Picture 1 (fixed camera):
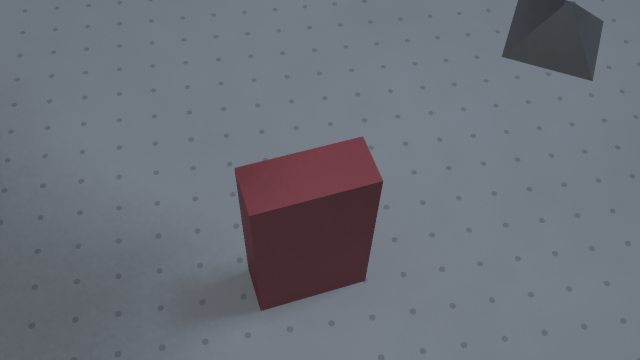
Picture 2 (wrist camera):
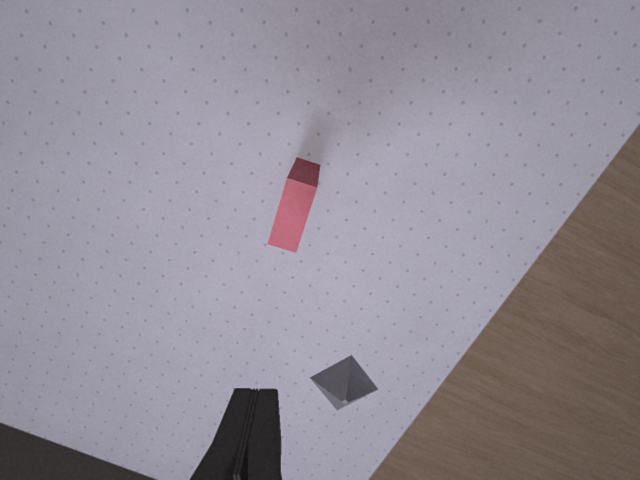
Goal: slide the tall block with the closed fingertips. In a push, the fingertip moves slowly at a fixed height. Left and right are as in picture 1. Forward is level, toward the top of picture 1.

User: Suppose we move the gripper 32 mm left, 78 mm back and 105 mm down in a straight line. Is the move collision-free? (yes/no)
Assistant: yes
